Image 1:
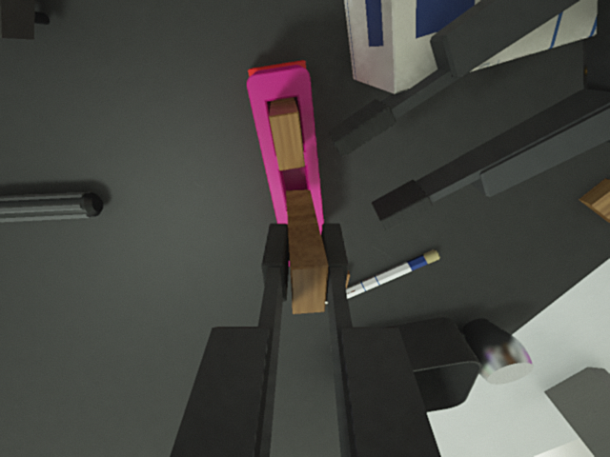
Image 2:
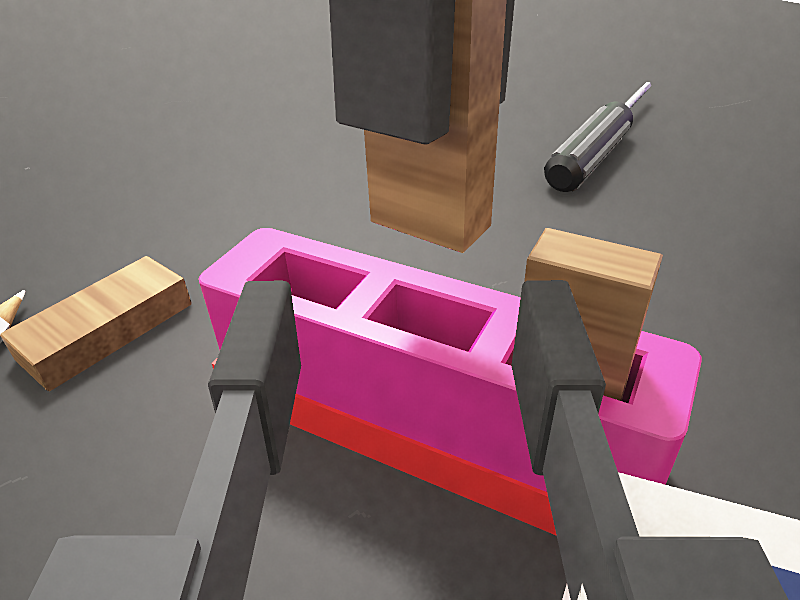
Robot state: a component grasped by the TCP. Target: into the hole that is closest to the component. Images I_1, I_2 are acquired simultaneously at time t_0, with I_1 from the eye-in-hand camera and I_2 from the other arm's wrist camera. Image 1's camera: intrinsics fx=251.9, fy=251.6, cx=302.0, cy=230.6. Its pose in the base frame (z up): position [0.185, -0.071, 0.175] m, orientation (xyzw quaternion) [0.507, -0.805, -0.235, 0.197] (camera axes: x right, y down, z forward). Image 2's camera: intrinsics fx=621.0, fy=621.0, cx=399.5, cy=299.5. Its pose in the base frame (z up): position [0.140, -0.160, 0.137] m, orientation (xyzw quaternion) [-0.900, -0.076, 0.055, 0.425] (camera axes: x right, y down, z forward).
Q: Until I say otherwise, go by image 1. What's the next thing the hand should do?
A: Turn the component 7° anticlockwise, as seen from its back end. Then guide it straight in.
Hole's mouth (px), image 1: (296, 189)
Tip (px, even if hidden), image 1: (298, 210)
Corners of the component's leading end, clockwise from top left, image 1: (286, 191), (309, 190), (308, 227), (288, 228)
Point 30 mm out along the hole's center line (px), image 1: (299, 216)
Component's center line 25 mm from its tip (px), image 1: (302, 240)
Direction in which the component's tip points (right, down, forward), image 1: [-0.08, -0.58, 0.81]
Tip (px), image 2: (430, 225)
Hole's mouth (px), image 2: (429, 313)
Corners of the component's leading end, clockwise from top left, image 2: (373, 222), (402, 200), (487, 228), (462, 253)
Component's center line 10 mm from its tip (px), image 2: (430, 182)
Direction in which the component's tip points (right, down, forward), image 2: [0.03, 0.77, 0.63]
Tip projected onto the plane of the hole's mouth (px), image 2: (430, 312)
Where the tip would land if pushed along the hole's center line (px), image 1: (295, 189)
